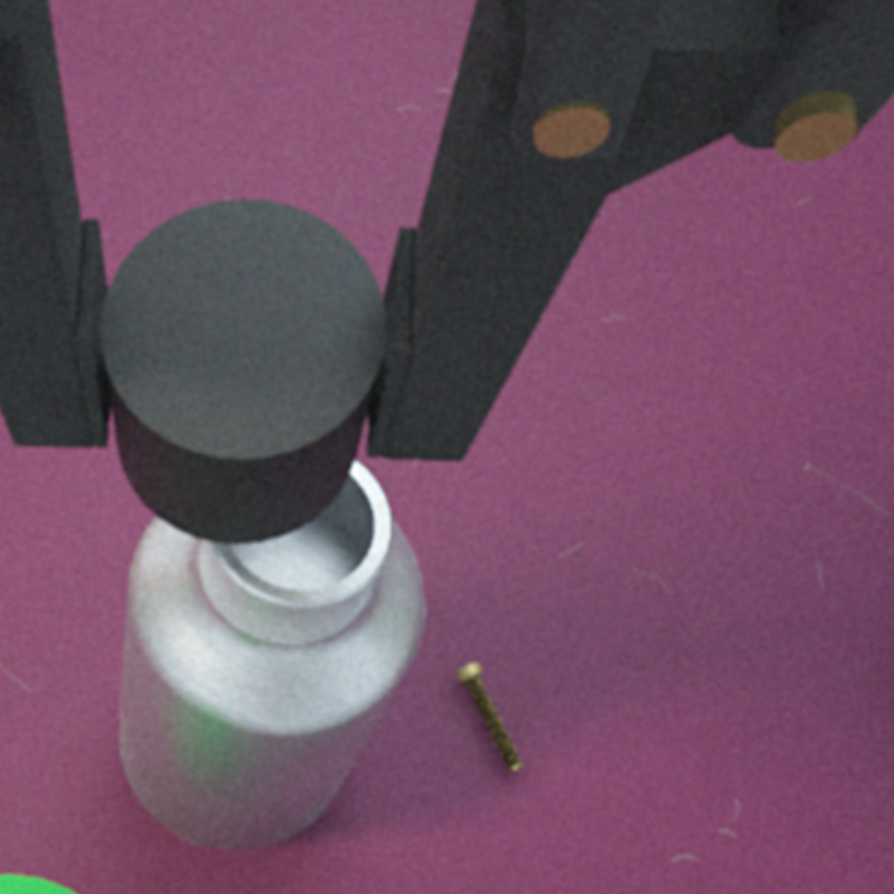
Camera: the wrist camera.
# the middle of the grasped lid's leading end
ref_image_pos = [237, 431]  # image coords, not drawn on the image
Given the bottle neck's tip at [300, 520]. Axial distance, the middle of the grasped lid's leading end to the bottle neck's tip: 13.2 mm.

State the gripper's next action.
Tilt the grasped lid's back end 3° right and 7° farther from the camera, pivoting on its lower end. Shift the grasped lid 9.6 mm right and 1.4 mm closer to the camera. Then push it straight on.
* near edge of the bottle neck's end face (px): [281, 599]
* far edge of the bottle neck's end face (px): [317, 444]
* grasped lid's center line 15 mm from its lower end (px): [241, 361]
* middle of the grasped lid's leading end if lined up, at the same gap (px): [318, 460]
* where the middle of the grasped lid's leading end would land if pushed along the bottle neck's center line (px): [225, 492]
